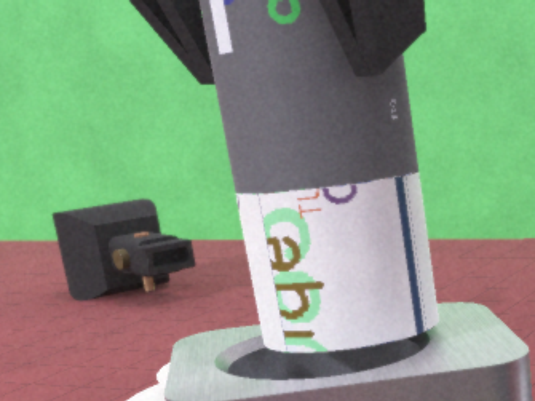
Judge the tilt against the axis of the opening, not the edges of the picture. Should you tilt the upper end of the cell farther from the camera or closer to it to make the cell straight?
closer

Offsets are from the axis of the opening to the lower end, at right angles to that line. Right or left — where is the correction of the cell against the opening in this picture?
Left

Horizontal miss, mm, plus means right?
6 mm

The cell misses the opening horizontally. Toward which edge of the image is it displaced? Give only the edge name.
right

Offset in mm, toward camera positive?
-5 mm

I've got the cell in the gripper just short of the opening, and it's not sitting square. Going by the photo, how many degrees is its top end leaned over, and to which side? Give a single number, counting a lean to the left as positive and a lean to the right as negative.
2°

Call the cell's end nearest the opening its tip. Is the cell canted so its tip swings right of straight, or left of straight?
Right

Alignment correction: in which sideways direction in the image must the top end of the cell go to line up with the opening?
Right
